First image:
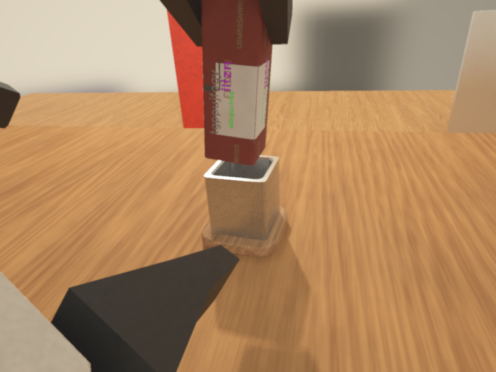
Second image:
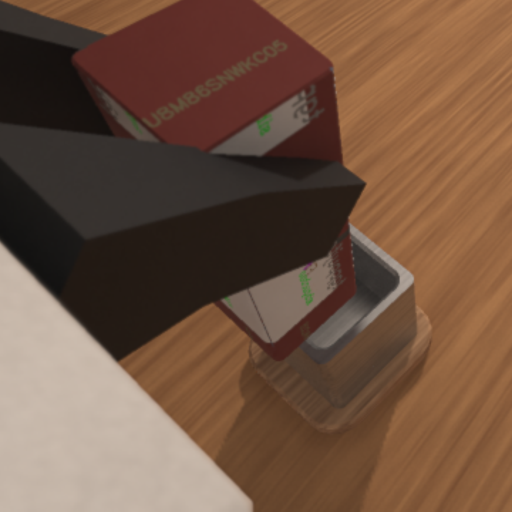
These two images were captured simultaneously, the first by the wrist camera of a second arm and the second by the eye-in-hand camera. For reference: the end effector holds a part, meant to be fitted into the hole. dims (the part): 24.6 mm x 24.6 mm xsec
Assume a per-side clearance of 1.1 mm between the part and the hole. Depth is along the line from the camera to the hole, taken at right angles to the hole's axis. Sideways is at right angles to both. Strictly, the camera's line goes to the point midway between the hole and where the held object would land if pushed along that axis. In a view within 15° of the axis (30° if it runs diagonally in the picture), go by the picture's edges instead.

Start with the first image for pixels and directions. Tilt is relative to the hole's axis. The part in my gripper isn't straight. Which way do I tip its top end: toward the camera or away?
Away from the camera.
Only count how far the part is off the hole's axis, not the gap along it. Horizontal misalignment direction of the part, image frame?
left
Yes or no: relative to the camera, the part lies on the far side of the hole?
No
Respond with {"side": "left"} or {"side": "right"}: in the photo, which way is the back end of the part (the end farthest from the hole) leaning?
{"side": "right"}
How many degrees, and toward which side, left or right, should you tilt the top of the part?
5.2 degrees, left
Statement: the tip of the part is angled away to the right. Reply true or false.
false
